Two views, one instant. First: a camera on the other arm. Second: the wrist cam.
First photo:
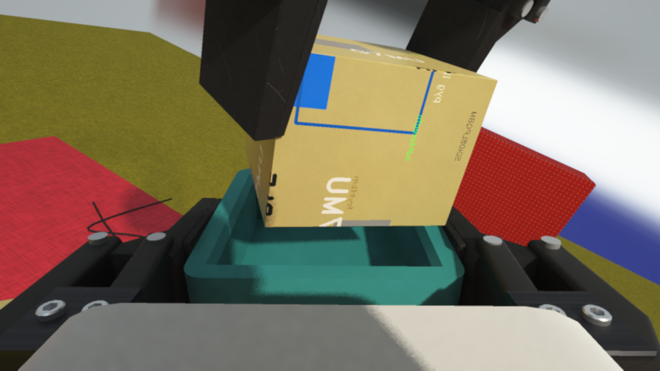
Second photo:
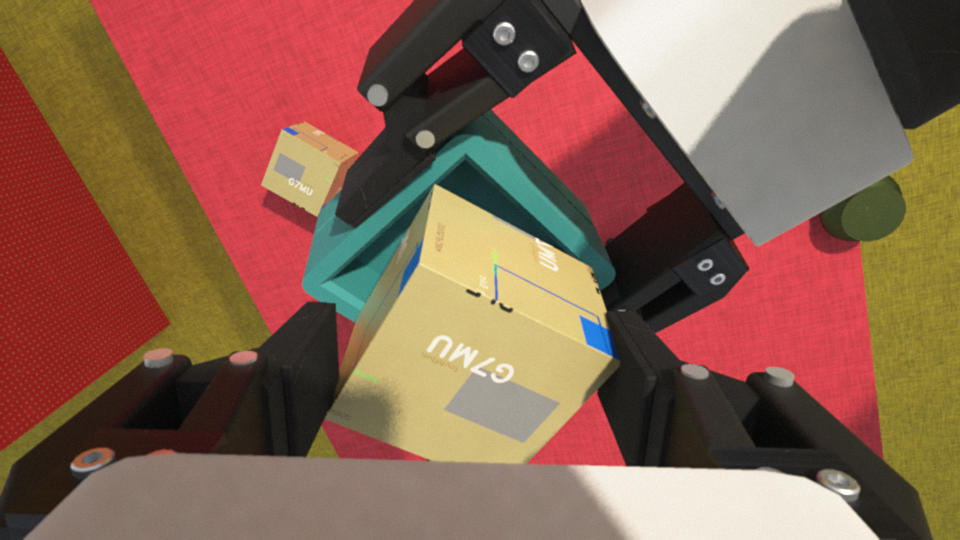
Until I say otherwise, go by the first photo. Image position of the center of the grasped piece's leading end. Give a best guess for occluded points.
[333, 182]

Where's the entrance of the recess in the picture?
[324, 209]

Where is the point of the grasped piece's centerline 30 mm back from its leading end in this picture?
[353, 85]

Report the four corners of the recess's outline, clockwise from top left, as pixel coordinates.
[253, 175], [396, 176], [433, 262], [215, 260]

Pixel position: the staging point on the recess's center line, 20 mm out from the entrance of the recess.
[325, 152]

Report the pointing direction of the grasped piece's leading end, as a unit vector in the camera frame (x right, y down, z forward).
[-0.17, 0.89, 0.43]

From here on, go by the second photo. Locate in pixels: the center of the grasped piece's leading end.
[470, 293]

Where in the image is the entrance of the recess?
[462, 280]

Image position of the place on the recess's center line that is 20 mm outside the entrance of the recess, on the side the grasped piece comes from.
[467, 326]

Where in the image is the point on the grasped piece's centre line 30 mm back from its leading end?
[468, 363]

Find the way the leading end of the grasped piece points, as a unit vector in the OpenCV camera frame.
[0.01, -0.52, 0.85]

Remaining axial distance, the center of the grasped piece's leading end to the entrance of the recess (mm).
12.0 mm

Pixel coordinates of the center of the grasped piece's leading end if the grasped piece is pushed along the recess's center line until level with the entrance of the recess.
[467, 267]

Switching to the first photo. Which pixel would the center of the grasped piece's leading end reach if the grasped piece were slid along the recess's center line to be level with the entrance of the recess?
[332, 216]

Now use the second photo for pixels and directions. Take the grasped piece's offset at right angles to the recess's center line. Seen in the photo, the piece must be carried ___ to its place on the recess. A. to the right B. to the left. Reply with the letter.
B

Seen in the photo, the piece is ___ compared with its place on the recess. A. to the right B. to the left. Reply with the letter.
A

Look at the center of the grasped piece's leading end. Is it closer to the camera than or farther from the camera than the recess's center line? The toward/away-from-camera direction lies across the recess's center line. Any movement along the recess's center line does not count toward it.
Closer

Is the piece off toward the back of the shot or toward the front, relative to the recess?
Toward the front

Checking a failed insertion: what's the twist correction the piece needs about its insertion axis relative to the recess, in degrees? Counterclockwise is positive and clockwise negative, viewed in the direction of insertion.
-16.6°

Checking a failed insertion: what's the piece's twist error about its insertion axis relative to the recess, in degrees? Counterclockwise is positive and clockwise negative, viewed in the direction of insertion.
16.6°

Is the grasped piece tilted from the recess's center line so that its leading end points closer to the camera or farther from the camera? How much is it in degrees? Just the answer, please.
Farther, 8.0°

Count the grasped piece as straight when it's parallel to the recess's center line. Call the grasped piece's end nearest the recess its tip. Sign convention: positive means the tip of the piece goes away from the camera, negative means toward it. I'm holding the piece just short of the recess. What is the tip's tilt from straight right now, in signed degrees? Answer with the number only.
8.0

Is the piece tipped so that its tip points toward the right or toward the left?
Its tip points toward the right.

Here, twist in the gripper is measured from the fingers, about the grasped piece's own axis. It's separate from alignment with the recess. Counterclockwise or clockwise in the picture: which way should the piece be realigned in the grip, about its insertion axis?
counterclockwise

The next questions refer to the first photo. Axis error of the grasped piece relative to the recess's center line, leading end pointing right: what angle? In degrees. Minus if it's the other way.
-9.4

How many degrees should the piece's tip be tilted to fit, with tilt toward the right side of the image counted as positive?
9.4°
